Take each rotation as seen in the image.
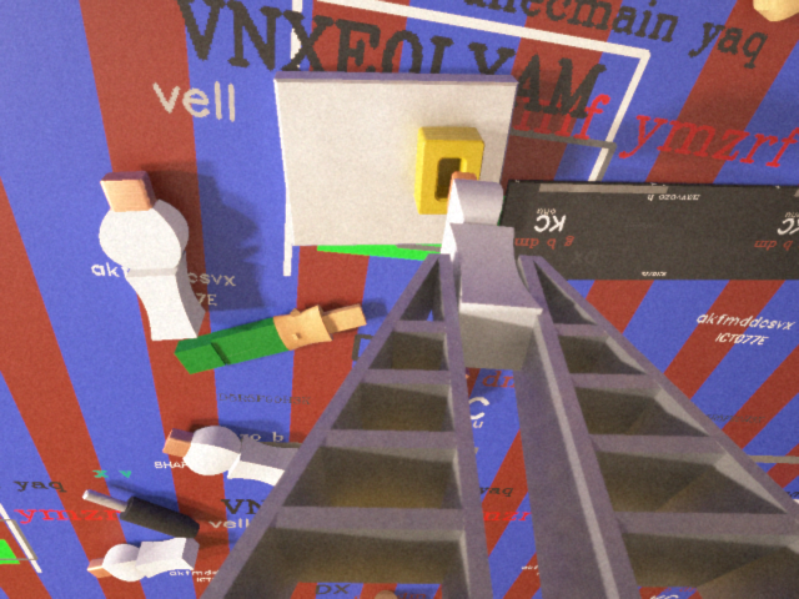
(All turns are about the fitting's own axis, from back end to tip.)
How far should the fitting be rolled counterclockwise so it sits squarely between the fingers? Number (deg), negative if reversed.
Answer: 4

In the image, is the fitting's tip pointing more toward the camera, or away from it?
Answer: away
